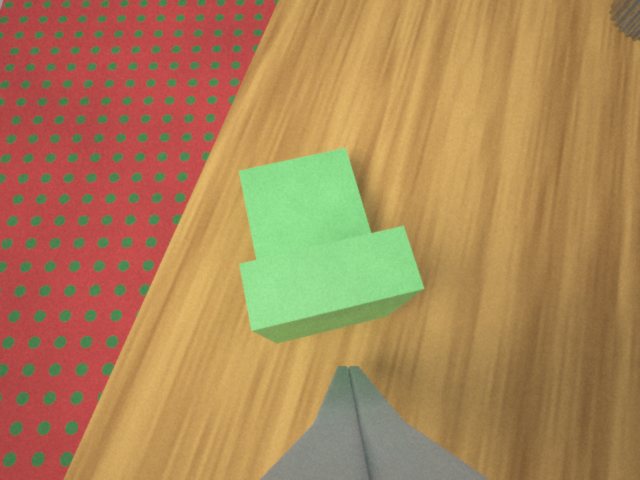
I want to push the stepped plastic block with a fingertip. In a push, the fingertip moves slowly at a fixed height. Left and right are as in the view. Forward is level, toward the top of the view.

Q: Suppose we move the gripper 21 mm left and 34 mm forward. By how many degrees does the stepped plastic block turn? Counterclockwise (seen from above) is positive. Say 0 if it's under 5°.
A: -18

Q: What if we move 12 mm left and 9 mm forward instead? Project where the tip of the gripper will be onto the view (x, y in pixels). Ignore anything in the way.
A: (317, 356)

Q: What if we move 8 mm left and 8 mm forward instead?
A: (326, 359)
